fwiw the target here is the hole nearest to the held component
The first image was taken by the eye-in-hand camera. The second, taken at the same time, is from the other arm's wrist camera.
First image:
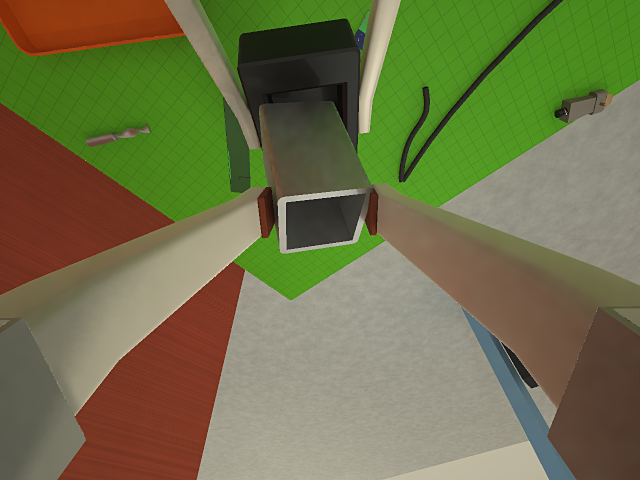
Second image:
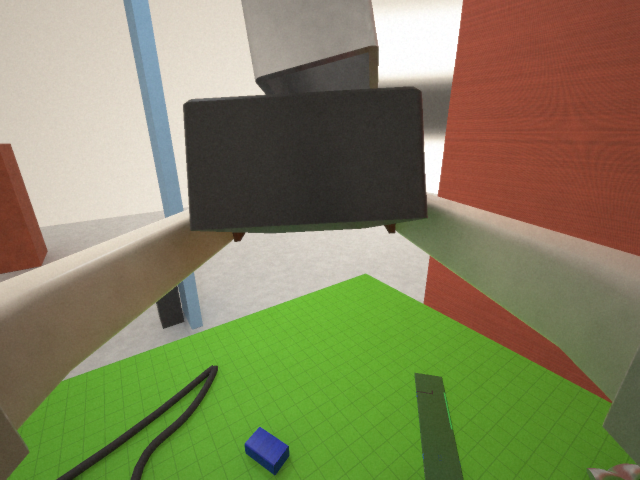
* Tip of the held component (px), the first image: [296, 135]
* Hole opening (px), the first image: [309, 125]
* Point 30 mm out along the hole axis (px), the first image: [316, 171]
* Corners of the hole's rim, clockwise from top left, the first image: [266, 97], [342, 86], [344, 147], [281, 156]
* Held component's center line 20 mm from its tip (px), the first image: [306, 167]
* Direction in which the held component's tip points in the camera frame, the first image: [-0.23, -0.80, 0.55]
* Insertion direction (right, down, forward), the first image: [-0.11, -0.83, 0.54]
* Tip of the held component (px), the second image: [324, 89]
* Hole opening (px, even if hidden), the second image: [305, 140]
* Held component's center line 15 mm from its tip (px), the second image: [314, 35]
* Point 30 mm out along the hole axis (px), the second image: [300, 37]
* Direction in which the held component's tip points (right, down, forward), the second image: [0.17, 0.99, 0.03]
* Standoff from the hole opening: 12.1 mm
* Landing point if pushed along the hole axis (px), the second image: [326, 133]
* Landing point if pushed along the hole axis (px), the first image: [294, 118]

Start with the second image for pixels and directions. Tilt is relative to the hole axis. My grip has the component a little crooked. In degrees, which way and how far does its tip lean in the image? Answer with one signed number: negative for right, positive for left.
-7°

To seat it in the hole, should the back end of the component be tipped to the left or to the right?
right

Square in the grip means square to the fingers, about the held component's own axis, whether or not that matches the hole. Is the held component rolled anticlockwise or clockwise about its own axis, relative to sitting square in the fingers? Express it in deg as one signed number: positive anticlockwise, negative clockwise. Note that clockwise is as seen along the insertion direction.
-7

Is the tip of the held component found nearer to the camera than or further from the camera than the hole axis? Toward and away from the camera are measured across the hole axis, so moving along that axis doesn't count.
Nearer

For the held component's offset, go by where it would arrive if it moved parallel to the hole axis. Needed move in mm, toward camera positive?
-4.6 mm

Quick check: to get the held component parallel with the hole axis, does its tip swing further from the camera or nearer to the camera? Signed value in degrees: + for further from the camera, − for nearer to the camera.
-1

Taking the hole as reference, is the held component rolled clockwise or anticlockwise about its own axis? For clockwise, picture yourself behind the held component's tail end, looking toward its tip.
Clockwise

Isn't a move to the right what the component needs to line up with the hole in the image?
No

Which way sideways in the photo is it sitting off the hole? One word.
right
